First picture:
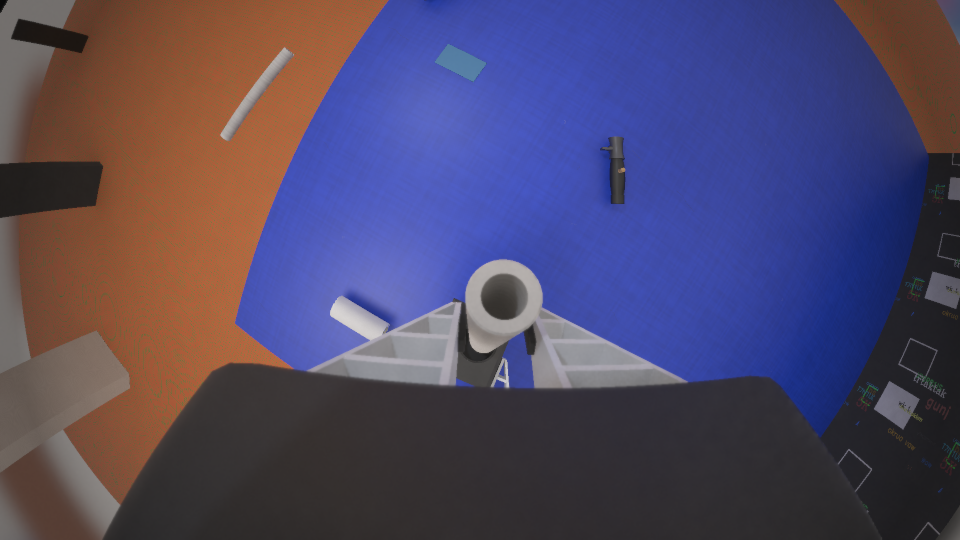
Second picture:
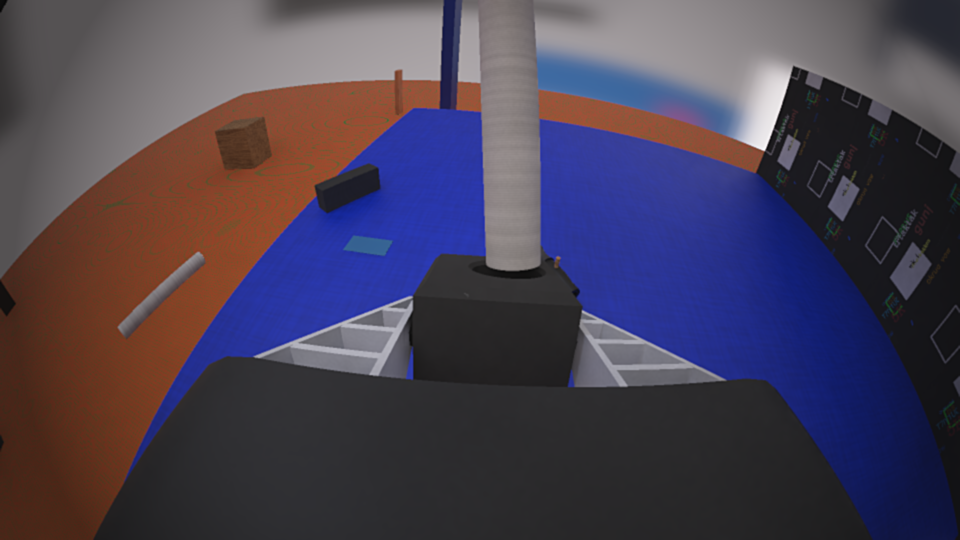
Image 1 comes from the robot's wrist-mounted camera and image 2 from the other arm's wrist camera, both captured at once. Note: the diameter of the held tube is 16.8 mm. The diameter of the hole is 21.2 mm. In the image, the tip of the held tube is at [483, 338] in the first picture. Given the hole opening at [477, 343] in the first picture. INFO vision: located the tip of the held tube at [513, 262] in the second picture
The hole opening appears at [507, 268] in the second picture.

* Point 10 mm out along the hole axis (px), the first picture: [480, 342]
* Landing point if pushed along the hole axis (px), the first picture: [483, 339]
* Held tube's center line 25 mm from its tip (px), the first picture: [485, 335]
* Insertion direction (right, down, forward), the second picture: [-0.07, 0.96, 0.26]
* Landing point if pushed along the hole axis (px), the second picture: [513, 266]

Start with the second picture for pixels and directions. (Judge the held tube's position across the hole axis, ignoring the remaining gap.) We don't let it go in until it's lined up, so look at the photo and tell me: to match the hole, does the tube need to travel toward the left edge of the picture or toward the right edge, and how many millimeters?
Toward the left edge, 1.7 mm

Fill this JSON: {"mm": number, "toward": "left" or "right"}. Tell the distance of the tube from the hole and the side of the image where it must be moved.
{"mm": 1.7, "toward": "left"}
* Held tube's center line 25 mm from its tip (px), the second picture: [512, 181]

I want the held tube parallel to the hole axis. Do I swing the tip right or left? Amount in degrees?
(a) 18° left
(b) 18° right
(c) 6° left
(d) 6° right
c

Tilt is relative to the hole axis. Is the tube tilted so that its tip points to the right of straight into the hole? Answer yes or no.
yes

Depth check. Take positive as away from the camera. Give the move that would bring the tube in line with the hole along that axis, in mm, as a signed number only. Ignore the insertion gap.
-3.8

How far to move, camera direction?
3.8 mm toward the camera.

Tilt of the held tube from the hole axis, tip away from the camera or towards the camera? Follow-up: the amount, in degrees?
3° away

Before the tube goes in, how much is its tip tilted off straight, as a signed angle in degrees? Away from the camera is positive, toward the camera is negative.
+3°
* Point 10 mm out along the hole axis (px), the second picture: [510, 235]
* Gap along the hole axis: 1.1 mm
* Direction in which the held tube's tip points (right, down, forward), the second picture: [0.03, 0.95, 0.31]

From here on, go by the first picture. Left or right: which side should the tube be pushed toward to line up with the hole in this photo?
left

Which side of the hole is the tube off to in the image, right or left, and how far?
Right, 3.3 mm
